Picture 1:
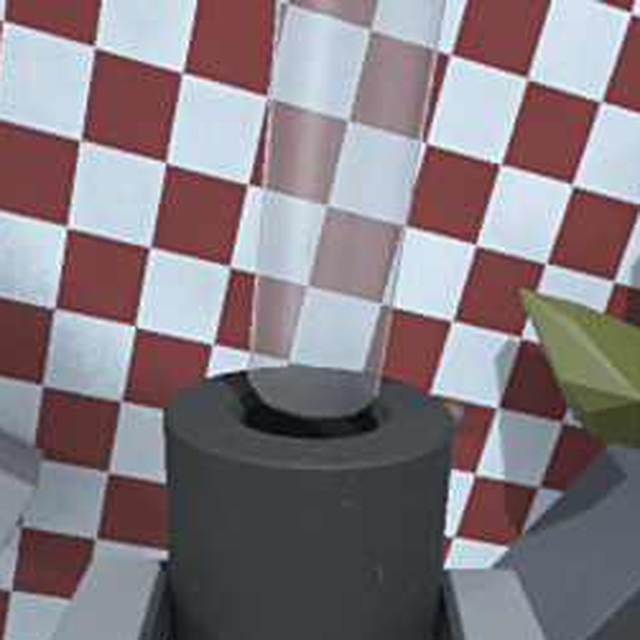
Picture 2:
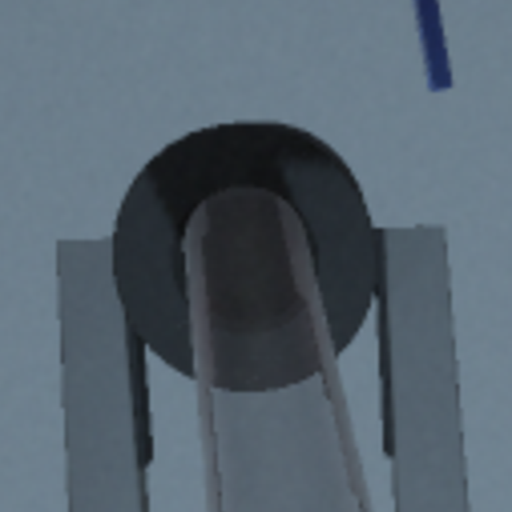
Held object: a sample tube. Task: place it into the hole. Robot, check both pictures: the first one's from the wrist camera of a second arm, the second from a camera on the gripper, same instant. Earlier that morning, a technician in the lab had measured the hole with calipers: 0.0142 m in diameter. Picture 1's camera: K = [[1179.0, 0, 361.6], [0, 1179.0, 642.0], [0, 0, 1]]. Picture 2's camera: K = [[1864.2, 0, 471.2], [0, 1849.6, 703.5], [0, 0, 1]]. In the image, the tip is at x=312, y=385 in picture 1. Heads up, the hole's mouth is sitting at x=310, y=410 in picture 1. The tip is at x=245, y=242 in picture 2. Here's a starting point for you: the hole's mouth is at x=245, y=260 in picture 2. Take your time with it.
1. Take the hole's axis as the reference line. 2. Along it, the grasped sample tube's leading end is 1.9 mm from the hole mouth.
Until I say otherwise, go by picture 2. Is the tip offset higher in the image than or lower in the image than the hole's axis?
higher
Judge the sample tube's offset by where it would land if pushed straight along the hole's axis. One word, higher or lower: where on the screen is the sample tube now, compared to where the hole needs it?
higher
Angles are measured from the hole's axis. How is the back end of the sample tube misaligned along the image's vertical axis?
Tilted down
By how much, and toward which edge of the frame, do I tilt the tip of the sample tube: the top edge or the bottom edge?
16° toward the bottom edge
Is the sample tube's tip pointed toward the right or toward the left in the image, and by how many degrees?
Toward the left, 5°
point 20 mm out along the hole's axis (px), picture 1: x=316, y=205
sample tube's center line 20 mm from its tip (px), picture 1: x=336, y=201
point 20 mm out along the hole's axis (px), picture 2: x=236, y=275
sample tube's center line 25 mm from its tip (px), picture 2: x=259, y=327
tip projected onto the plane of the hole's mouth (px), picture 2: x=245, y=241
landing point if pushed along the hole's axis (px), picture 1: x=312, y=403
